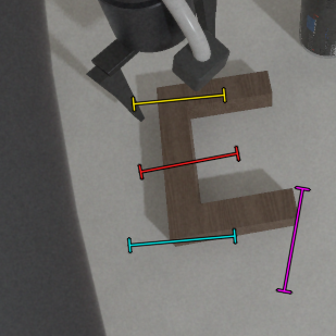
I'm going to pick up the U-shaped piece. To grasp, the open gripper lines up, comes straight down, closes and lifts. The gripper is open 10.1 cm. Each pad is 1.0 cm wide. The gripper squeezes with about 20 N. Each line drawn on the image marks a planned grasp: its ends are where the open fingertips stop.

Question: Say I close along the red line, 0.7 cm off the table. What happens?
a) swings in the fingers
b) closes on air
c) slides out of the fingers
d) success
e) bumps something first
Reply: d
